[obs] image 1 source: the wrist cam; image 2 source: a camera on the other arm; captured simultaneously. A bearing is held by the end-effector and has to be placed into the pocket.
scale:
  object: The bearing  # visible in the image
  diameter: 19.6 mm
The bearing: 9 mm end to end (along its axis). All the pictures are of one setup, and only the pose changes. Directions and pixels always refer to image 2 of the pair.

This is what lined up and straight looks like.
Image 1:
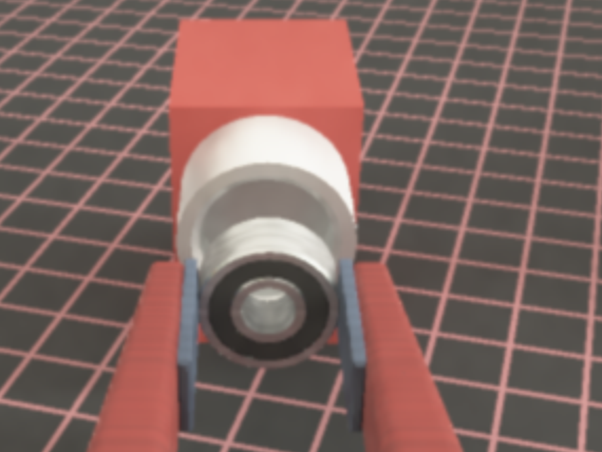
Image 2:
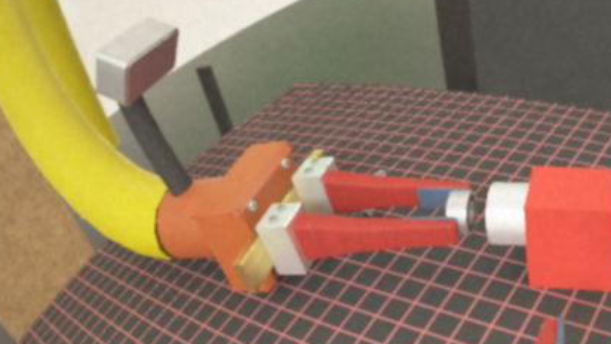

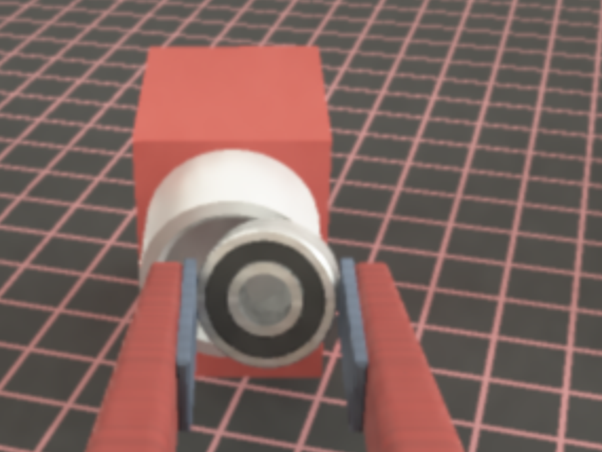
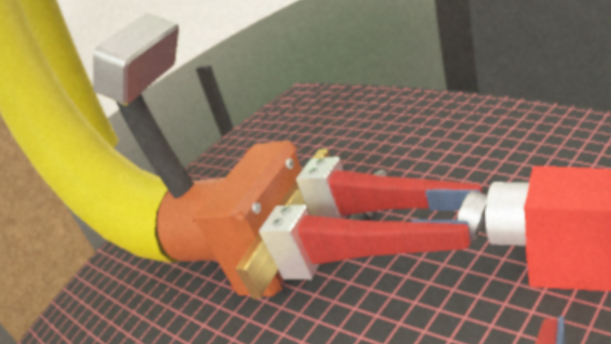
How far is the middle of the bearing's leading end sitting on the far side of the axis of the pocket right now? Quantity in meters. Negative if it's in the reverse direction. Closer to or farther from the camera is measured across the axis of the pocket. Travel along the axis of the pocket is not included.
-0.0056
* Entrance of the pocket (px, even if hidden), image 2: (493, 213)

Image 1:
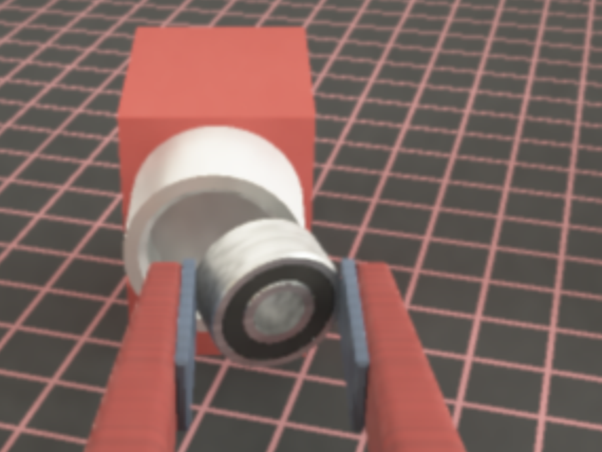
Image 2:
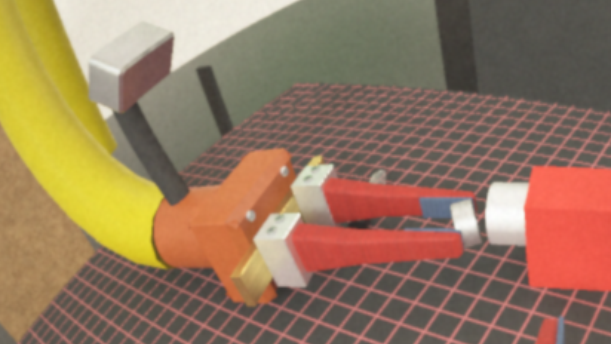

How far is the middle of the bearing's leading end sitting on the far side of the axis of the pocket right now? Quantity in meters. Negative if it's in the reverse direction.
-0.0051
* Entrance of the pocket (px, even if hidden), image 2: (493, 213)

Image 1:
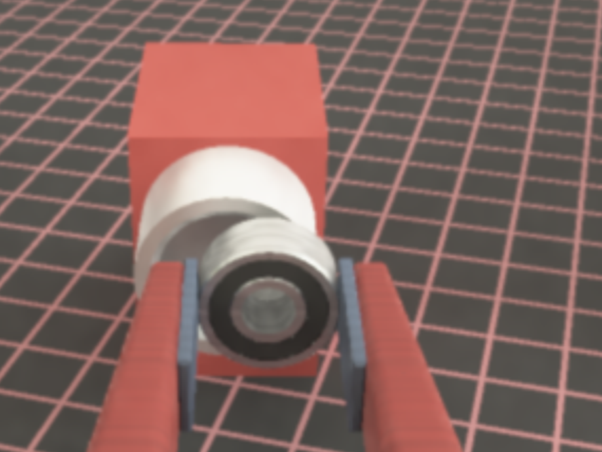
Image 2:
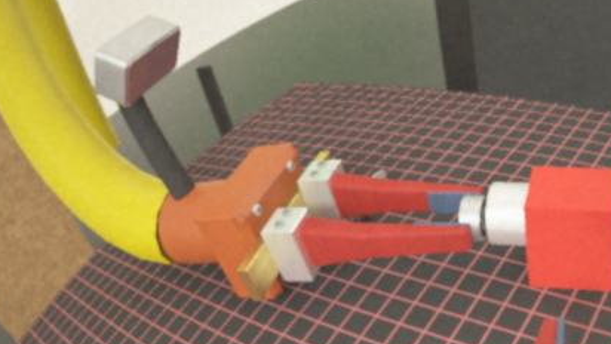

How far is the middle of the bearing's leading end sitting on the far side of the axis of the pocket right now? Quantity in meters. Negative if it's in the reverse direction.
-0.0057
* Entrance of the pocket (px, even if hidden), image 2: (493, 213)
